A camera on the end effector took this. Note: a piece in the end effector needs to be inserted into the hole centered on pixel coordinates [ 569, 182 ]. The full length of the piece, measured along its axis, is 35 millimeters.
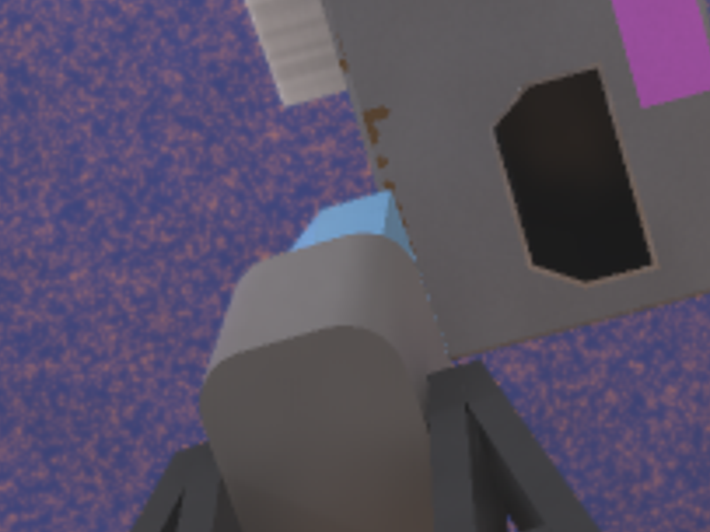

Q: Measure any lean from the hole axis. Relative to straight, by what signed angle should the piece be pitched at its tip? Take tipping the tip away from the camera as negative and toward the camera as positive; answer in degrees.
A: -2°

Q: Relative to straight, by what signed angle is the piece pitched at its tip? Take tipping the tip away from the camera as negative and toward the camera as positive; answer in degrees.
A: +2°

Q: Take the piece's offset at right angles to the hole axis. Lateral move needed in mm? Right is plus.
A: 22.1 mm

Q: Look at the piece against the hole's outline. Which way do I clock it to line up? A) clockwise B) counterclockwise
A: A

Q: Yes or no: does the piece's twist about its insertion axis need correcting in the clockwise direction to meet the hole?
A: Yes

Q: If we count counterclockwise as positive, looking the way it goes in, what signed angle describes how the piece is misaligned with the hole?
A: 2°

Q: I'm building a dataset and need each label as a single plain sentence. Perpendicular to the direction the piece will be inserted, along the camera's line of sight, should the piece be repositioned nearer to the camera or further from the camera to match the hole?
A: It should be repositioned nearer to the camera.

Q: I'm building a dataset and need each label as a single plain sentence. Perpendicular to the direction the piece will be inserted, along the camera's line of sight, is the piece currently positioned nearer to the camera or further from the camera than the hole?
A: It is positioned further from the camera.

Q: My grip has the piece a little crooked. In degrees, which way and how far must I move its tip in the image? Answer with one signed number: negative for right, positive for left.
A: 3°
